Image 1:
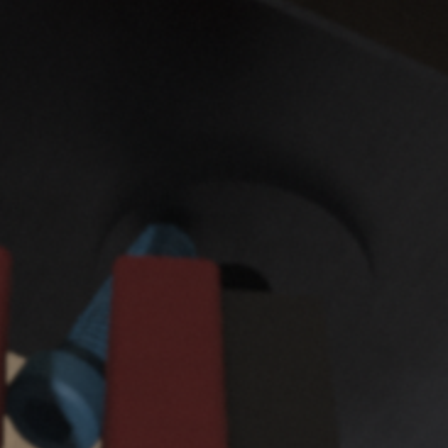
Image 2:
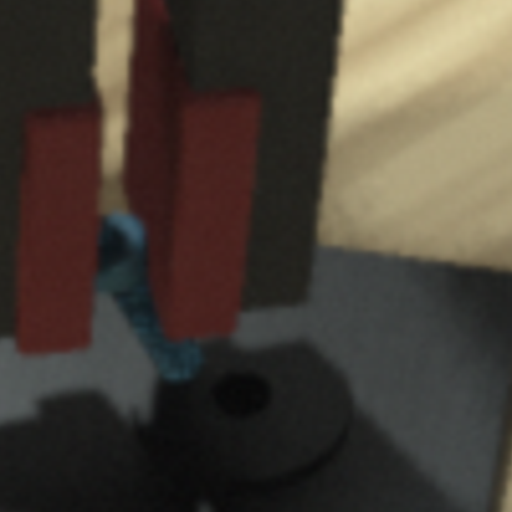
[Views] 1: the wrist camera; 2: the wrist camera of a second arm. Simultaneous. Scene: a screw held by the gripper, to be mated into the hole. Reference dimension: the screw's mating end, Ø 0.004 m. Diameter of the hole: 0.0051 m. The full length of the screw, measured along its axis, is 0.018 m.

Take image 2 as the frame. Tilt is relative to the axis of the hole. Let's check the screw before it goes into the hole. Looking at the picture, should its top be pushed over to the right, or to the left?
Right
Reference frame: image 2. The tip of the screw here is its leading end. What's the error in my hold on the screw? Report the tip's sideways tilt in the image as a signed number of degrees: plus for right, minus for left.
19°
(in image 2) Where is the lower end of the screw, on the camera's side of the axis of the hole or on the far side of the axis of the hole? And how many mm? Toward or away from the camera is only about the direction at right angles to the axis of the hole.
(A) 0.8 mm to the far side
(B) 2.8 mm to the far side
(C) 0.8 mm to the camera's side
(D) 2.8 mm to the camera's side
B
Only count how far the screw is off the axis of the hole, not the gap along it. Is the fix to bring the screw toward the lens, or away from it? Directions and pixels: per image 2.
Toward the lens, 2.8 mm.
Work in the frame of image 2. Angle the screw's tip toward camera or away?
toward
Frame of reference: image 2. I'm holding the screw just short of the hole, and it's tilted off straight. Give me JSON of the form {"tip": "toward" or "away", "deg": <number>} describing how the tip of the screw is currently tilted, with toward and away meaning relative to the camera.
{"tip": "away", "deg": 6}
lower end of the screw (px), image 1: x=169, y=247
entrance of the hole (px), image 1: x=232, y=293
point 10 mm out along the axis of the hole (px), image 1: x=225, y=396
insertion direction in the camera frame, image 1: [0.16, -0.53, 0.83]
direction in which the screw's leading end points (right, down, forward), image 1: [0.48, -0.49, 0.73]
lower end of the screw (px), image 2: x=180, y=362
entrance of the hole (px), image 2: x=241, y=393
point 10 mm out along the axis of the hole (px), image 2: x=241, y=313
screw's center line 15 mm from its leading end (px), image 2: x=117, y=261
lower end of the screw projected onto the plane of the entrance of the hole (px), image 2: x=180, y=368
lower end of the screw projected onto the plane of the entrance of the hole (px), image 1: x=170, y=240
